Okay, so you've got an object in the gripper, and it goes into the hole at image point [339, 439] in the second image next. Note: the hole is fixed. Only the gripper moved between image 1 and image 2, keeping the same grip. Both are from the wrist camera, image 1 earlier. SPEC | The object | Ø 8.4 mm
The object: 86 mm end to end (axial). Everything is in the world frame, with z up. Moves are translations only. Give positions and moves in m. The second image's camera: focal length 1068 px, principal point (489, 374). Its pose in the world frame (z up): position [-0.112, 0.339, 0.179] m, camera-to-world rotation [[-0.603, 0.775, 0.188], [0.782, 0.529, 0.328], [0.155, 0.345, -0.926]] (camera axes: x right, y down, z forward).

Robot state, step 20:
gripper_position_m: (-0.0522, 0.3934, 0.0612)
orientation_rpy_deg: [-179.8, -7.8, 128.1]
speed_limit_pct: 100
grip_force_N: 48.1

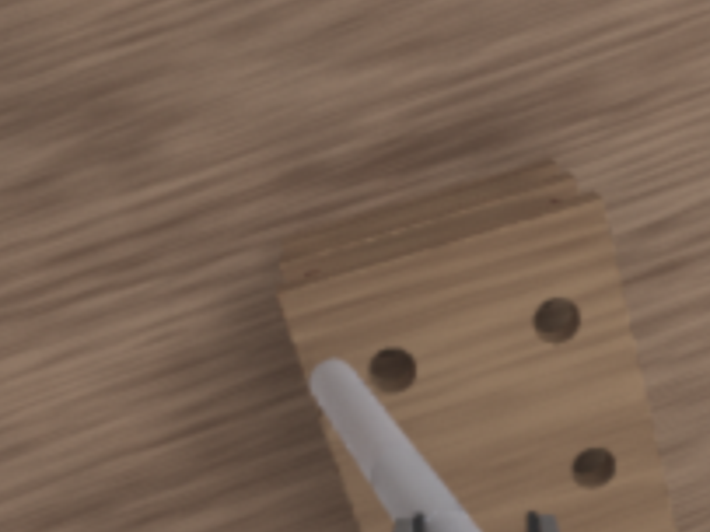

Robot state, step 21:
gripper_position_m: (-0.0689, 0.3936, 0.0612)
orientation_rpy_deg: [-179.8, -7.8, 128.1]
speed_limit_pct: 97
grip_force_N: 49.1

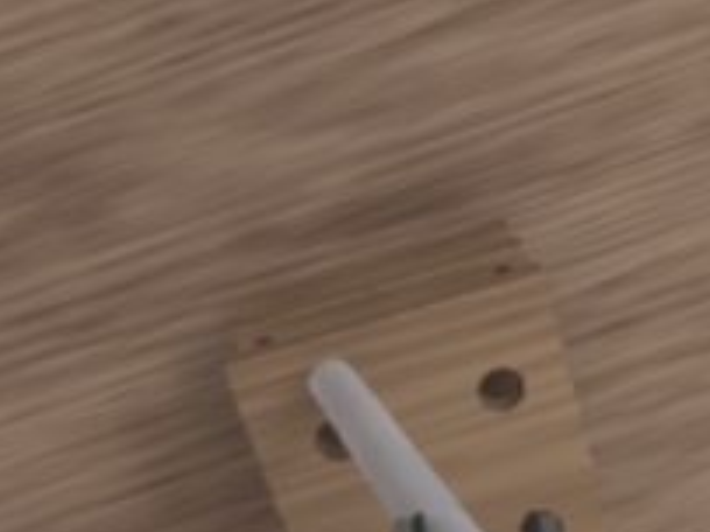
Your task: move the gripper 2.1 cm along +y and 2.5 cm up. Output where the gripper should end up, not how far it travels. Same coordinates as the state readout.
(-0.0689, 0.4146, 0.0862)

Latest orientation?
[-179.8, -7.8, 128.1]
